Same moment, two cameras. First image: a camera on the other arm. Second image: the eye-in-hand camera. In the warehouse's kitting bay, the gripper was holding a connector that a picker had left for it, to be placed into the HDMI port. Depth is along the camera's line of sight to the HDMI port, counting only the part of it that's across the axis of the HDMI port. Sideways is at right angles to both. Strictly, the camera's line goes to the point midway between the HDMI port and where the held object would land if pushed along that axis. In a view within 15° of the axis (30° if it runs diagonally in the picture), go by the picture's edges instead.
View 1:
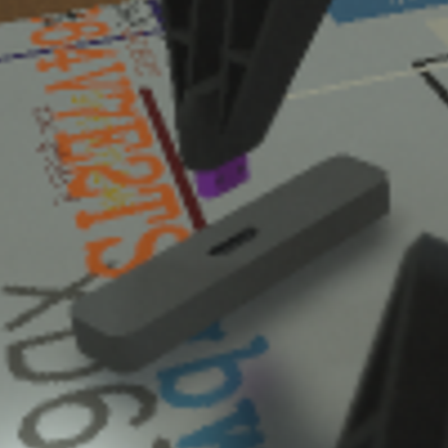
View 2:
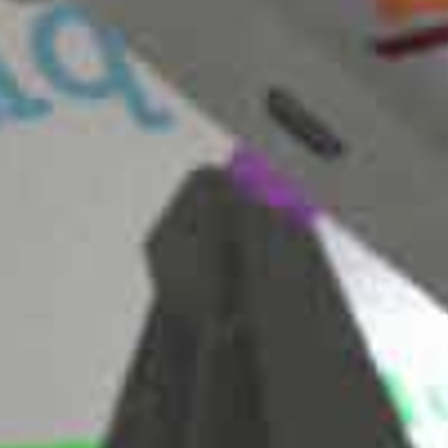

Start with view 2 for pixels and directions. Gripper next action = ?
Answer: It's lined up and straight, so guide it straight in.

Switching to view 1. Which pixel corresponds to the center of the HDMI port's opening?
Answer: (234, 241)

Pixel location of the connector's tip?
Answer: (227, 186)

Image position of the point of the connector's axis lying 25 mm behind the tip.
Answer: (213, 93)

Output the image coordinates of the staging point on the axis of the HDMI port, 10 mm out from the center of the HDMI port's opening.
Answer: (229, 207)

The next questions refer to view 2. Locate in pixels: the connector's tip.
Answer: (271, 185)

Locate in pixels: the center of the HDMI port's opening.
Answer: (302, 126)

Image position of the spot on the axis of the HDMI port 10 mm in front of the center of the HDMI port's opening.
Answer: (283, 162)

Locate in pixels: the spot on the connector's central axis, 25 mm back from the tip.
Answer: (209, 301)

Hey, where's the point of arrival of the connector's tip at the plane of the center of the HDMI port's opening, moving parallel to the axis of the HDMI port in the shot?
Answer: (302, 126)

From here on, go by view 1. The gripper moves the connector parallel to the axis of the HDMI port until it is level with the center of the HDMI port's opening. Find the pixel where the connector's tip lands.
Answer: (234, 241)
